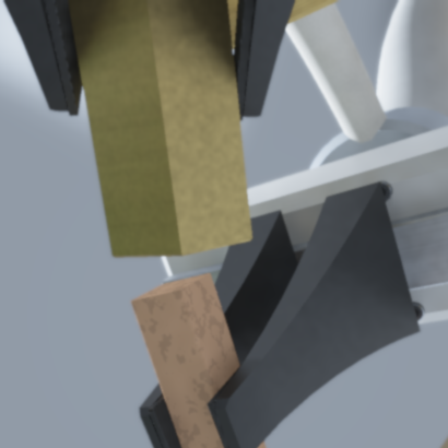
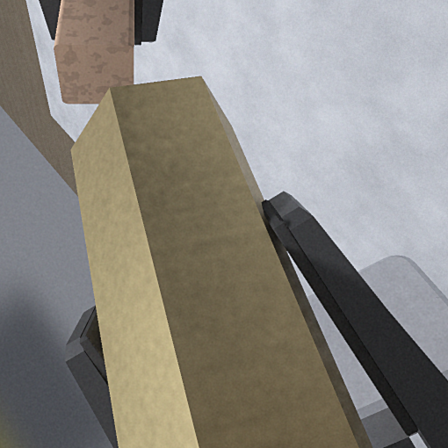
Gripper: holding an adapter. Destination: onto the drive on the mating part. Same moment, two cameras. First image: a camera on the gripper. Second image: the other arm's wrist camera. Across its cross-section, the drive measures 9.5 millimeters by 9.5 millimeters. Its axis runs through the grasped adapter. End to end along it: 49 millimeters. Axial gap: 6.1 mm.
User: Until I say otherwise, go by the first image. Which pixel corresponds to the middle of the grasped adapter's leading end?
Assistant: (183, 243)

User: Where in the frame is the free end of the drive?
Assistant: (170, 286)

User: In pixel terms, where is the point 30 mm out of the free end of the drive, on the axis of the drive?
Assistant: (103, 84)

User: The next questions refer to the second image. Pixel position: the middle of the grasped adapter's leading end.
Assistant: (152, 136)

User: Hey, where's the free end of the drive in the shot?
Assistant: (96, 76)

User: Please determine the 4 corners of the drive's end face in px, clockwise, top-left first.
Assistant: (52, 44), (134, 45), (133, 104), (62, 103)

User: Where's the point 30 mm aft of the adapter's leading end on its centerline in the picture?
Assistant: (225, 377)

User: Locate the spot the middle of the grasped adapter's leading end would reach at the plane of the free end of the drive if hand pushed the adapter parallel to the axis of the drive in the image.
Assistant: (151, 101)

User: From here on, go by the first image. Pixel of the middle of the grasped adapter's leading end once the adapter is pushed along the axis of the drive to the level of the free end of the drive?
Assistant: (196, 285)

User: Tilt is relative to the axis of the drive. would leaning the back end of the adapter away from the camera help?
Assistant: yes

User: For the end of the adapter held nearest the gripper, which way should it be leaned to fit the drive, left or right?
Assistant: left

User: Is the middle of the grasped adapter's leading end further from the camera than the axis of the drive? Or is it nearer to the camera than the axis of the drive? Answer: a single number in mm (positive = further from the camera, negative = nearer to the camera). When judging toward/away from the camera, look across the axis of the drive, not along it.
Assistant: -7

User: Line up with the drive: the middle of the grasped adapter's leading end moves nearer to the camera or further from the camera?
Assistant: Further

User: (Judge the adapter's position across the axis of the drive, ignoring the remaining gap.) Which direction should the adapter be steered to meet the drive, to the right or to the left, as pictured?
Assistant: It should be steered to the left.

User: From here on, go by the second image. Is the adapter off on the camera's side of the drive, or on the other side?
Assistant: the other side
